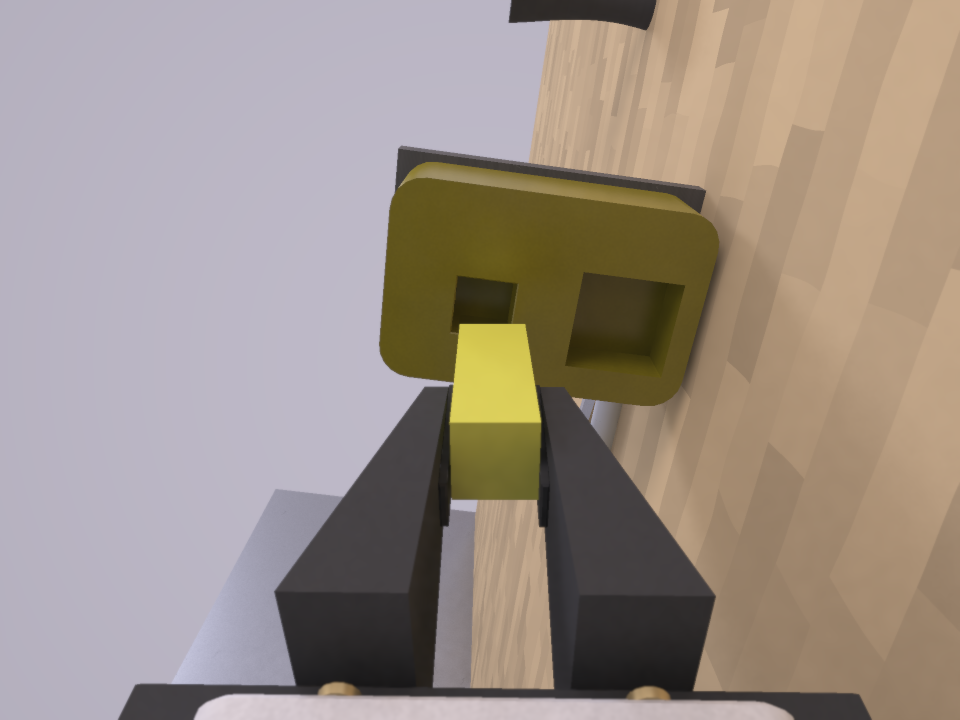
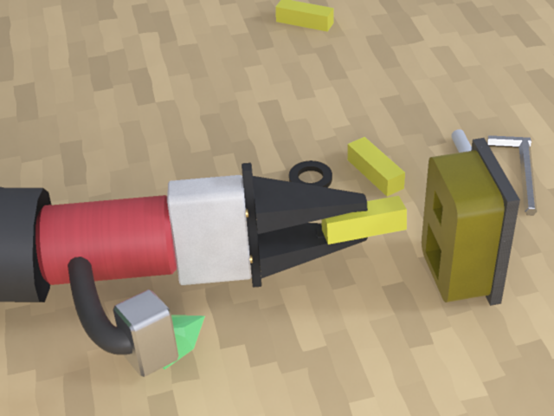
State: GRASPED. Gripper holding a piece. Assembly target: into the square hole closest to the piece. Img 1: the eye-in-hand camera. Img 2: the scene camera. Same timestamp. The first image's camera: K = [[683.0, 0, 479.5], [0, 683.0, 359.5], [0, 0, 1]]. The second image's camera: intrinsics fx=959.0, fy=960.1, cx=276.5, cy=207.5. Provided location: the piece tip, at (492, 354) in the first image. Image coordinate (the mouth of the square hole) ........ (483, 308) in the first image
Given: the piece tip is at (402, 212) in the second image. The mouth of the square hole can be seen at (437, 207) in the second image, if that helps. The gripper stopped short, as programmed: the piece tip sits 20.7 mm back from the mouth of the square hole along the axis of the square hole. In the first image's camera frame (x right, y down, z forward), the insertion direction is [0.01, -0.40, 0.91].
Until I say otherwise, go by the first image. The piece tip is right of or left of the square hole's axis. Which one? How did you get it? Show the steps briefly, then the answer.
Leading end at (492, 354), square hole at (483, 308)
Gap along the axis ≈ 20.7 mm
Pushed straight in, it lands at (492, 323)
Its miss has a component of 8.7 px right
Scale that way ≈ 3.8 px/mm
Offset = 8.7 / 3.8 = 2.3 mm
So: right
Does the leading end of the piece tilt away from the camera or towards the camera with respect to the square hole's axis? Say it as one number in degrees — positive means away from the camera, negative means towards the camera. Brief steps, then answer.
If it were straight, the piece would be seen about 23° from end-on
It's seen about 22° from end-on
Its tail end leans 23 - 22 = 1° towards the camera, so its leading end points away from the camera
So: 1
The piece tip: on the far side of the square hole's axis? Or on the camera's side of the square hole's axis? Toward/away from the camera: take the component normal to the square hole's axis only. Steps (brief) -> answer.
The first image: leading end at (492, 354), square hole at (483, 308)
The second image: leading end at (402, 212), square hole at (437, 207)
Let g be the gap along the axis, d the offset away from the first image's camera, and s the offset to the right in the first image
s ≈ 2.3 mm
In the first image it looks 10.6 mm out along the axis: 0.33 g + 0.94 d - 0.02 s = 10.6
In the second image it looks 21.1 mm out along the axis: 0.96 g + 0.22 d + 0.17 s = 21.1
Solving: g = 20.6 mm, d = 4.1 mm
So: far side
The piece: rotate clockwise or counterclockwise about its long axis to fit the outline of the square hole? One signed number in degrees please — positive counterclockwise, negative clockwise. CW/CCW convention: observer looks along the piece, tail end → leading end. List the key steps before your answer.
Across its leading end, its midline runs from (460, 354) to (524, 354)
Matched to the square hole, that would run from (460, 350) to (524, 358)
So it's rolled about 8° counterclockwise
So: -8
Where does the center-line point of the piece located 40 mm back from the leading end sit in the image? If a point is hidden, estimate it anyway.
(494, 436)
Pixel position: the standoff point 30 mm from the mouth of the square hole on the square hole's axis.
(482, 354)
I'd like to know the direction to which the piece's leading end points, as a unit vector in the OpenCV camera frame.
[0.01, -0.38, 0.92]
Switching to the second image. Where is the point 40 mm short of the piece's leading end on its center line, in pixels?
(339, 224)
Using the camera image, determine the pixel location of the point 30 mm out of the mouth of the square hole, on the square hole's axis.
(389, 215)
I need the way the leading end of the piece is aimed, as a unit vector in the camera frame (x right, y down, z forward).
[0.98, -0.17, 0.13]
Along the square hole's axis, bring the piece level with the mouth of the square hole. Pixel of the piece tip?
(435, 207)
